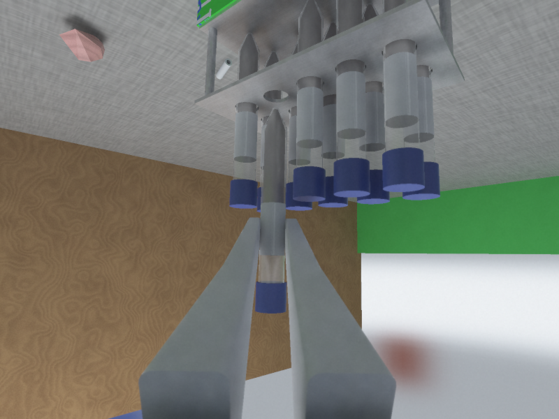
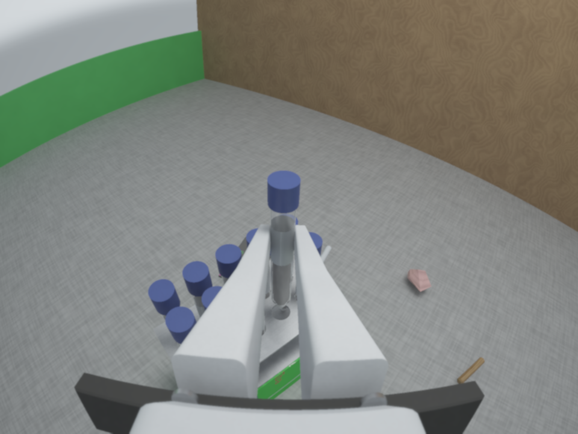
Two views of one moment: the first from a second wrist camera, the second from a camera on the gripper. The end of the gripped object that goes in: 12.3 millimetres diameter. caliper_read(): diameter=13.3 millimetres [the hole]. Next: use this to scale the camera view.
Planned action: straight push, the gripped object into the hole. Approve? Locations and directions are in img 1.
Yes. It's lined up and straight, so guide it straight in.
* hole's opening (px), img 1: [276, 96]
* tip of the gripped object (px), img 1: [275, 108]
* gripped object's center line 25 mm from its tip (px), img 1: [274, 155]
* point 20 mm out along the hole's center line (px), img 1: [275, 133]
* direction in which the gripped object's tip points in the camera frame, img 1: [0.02, -0.99, 0.14]
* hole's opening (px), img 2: [280, 311]
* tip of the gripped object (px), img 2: [280, 306]
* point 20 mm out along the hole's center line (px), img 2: [281, 295]
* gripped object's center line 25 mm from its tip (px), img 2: [281, 284]
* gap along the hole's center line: 7 mm
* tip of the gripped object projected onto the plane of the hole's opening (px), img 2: [280, 311]
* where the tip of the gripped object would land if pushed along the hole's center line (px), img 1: [276, 96]
